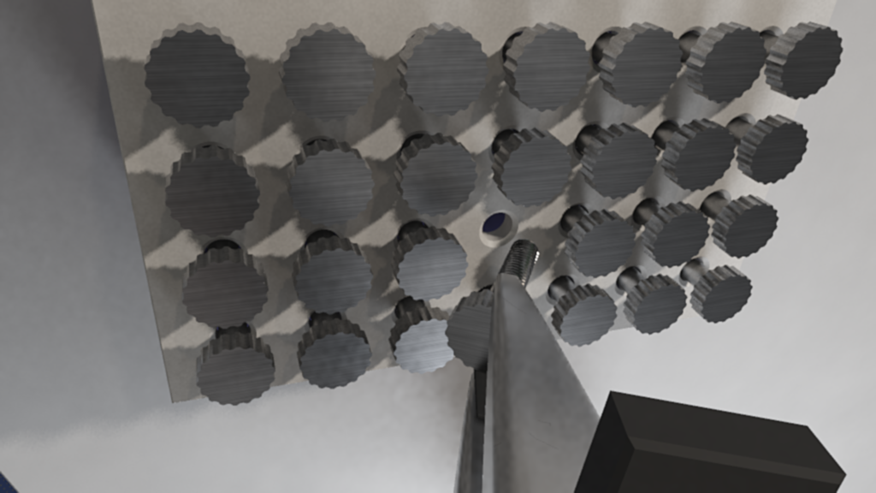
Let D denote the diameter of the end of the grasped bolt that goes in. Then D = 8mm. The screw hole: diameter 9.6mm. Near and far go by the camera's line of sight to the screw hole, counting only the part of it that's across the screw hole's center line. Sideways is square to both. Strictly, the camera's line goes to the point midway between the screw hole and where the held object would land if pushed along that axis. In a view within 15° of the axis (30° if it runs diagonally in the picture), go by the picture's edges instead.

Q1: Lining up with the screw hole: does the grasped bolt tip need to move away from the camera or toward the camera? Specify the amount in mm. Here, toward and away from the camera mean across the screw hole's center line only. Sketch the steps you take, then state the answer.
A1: Leading end at (524, 250), screw hole at (499, 229)
Gap along the axis ≈ 11.7 mm
Pushed straight in, it lands at (508, 230)
Its miss has a component of 6.4 px away from the camera
Scale that way ≈ 2.72 px/mm
Offset = 6.4 / 2.72 = 2.4 mm
So: Toward, 2.4 mm

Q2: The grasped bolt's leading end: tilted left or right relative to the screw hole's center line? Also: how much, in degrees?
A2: Right, 28°

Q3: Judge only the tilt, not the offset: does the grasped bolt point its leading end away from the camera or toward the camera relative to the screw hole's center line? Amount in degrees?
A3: Away, 25°

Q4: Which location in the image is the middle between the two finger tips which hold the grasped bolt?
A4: (493, 330)

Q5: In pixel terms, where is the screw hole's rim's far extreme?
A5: (507, 239)

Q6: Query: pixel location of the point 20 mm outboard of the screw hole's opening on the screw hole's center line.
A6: (528, 265)

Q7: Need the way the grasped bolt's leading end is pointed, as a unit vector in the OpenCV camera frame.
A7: [0.32, -0.47, 0.82]

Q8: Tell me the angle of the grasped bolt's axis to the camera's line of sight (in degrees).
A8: 31°

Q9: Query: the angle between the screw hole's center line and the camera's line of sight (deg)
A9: 38°

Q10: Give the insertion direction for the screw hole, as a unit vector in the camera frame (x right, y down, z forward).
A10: [-0.31, -0.50, 0.81]

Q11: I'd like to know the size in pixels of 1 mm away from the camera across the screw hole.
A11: 2.7

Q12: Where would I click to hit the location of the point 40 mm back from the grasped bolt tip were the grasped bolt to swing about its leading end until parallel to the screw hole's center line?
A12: (598, 341)

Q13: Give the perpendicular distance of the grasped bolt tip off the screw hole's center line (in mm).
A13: 3.0 mm

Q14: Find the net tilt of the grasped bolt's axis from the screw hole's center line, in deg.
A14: 36°
